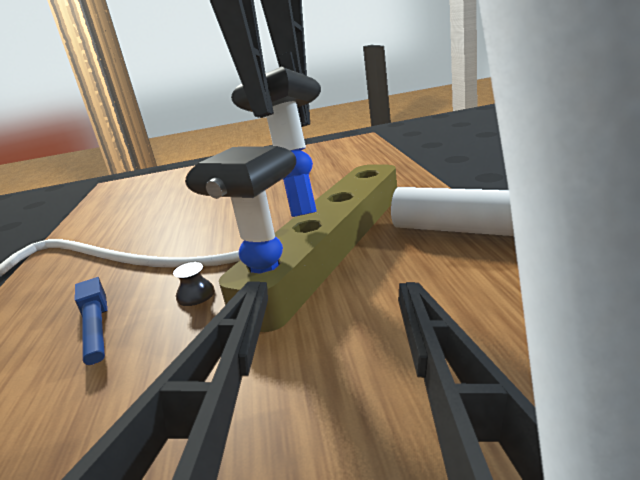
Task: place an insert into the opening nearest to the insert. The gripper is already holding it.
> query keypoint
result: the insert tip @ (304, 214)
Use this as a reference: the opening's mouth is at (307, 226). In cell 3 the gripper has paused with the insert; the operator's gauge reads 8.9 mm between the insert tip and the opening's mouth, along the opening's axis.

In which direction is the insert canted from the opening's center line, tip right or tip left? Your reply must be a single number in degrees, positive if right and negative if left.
2.3
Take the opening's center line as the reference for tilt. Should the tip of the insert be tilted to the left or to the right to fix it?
The tip should be tilted to the left.
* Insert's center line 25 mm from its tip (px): (294, 168)
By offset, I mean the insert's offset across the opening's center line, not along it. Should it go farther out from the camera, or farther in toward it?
Farther out from the camera, 4.6 mm.
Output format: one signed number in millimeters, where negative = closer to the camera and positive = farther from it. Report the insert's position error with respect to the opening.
-4.6
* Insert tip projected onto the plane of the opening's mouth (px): (306, 229)
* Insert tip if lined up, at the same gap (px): (304, 211)
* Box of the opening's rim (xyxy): [293, 220, 321, 232]
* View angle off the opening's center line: 66.8°
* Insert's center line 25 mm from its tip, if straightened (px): (296, 169)
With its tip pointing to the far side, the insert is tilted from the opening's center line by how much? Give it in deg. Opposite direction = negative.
-23.2
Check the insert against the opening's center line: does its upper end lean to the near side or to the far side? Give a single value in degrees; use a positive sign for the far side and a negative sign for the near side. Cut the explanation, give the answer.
23.2
